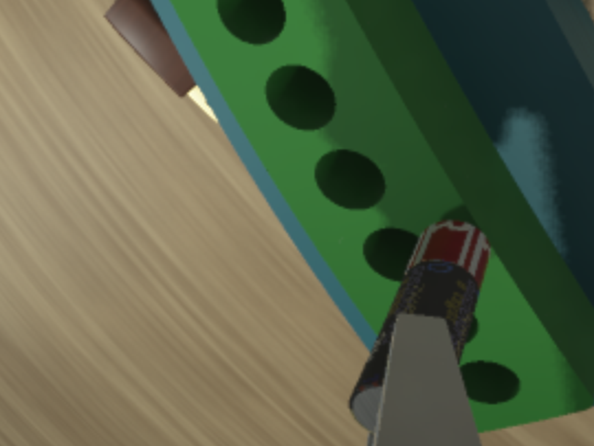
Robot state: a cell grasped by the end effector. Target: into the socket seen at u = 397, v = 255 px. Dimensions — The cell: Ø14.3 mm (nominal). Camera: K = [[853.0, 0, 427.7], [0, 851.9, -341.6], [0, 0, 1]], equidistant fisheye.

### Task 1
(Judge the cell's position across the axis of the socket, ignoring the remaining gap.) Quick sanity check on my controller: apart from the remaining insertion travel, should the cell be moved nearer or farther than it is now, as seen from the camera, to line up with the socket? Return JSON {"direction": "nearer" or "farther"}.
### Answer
{"direction": "farther"}
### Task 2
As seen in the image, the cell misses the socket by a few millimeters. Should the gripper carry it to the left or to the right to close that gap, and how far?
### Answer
To the left, 9.9 mm
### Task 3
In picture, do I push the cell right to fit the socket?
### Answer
No
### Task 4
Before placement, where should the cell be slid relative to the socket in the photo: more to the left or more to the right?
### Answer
It should be slid more to the left.
